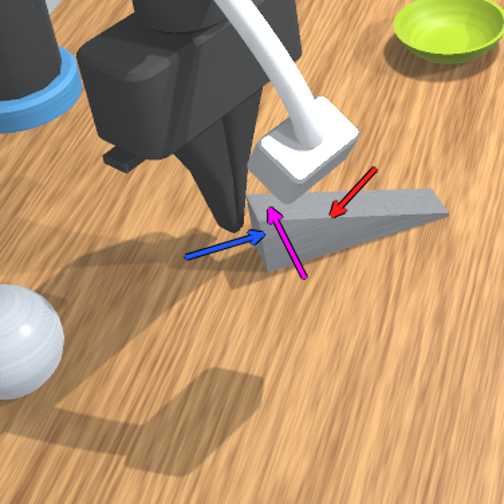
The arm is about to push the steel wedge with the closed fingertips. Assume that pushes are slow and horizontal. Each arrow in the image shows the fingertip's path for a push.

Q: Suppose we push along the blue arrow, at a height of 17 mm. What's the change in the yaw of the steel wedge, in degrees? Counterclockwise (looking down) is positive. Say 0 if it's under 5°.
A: 0
